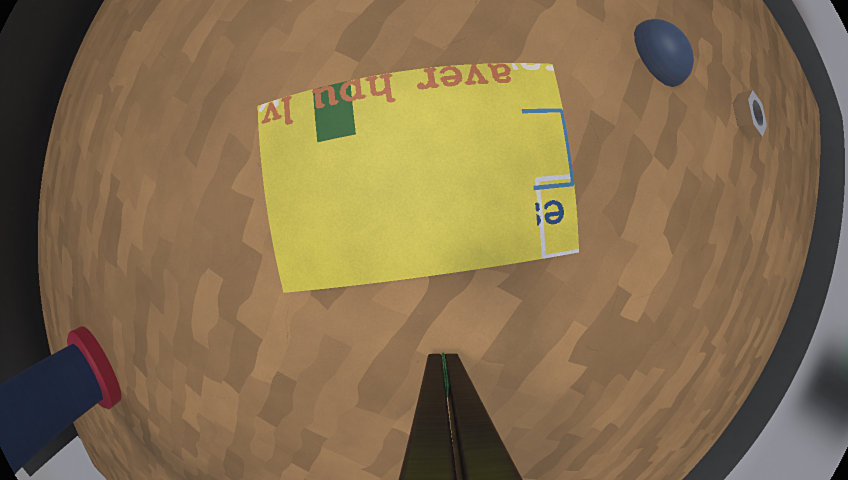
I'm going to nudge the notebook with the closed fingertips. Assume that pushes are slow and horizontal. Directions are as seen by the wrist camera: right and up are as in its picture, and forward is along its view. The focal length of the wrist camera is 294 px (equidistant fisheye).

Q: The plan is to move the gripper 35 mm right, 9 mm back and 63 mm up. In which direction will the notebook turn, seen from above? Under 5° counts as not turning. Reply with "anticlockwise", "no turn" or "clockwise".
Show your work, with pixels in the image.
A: The push goes from (442, 358) to (524, 223).
In the image, it goes mostly up.
The center of mass is at (416, 171).
The push's line passes right of the center of mass.
Pushing up, right of the center of mass, turns it counterclockwise.
Answer: anticlockwise
